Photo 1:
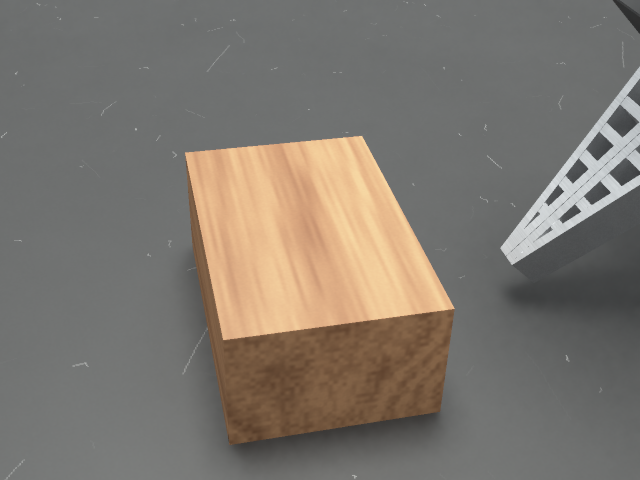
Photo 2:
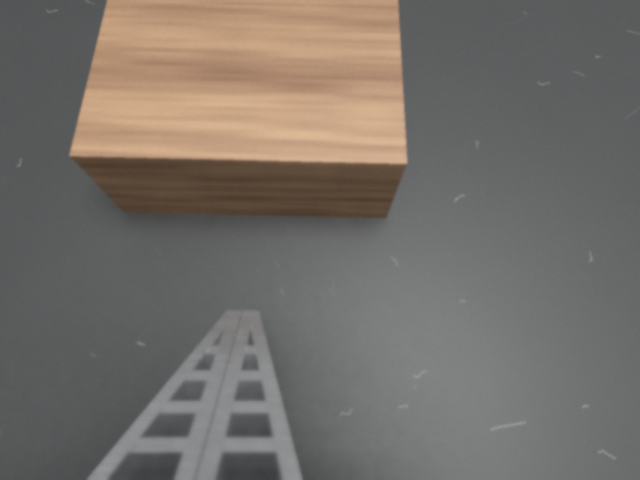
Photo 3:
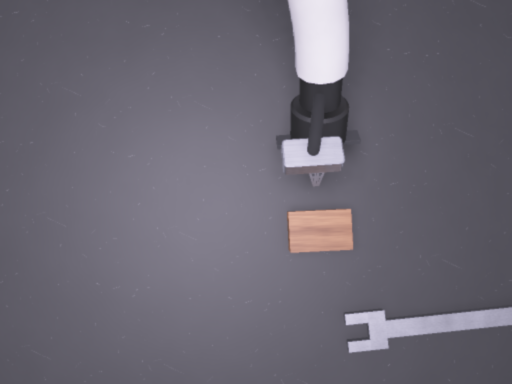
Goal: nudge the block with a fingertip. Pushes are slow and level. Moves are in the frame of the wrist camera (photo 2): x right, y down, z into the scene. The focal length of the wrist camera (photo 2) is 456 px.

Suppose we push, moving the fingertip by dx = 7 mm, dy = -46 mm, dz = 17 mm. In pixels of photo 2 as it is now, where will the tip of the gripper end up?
(277, 168)

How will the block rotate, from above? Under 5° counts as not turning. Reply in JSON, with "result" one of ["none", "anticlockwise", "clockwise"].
{"result": "anticlockwise"}

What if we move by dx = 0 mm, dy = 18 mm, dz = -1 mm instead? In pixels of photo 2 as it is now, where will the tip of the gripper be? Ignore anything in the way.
(243, 397)

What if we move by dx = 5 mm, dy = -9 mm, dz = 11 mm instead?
(266, 289)

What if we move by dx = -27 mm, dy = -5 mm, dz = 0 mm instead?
(144, 308)

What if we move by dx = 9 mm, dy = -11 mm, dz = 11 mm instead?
(281, 283)
